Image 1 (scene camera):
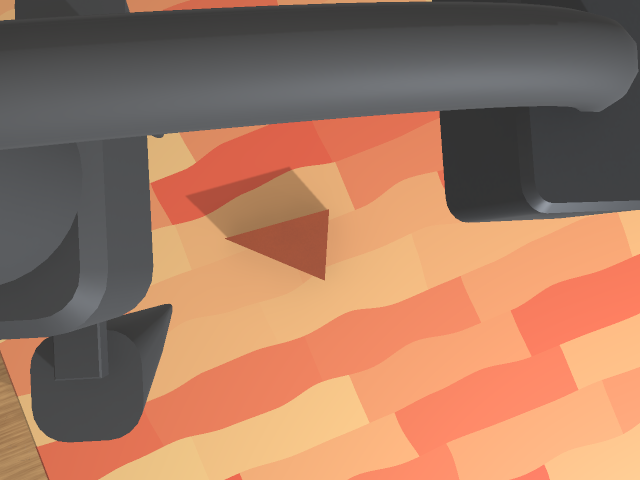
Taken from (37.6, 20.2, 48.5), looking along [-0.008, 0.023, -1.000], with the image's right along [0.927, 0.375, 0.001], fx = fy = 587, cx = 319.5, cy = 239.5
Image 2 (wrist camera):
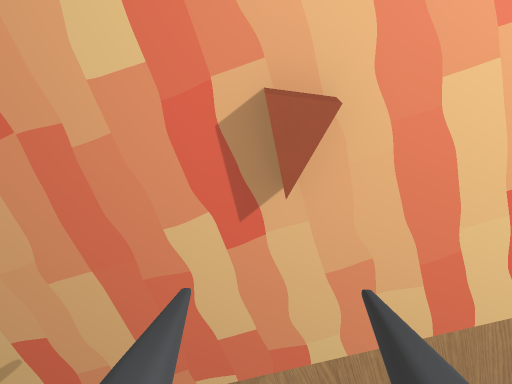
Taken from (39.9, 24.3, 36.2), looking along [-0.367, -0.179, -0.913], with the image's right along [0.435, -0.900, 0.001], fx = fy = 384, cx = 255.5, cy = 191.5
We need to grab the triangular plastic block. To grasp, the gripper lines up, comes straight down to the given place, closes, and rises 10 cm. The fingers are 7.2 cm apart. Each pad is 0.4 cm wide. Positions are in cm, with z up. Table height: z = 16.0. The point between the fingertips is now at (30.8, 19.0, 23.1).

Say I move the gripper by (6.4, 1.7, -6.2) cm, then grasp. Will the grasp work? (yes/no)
yes
